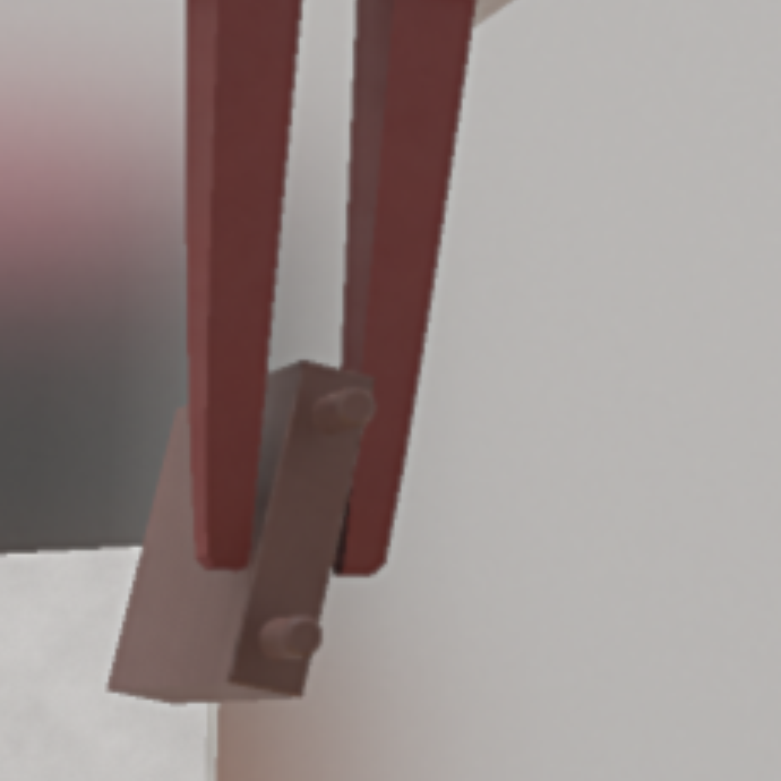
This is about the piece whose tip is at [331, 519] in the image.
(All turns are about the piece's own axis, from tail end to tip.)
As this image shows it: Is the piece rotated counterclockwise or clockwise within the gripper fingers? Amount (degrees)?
9.1 degrees clockwise
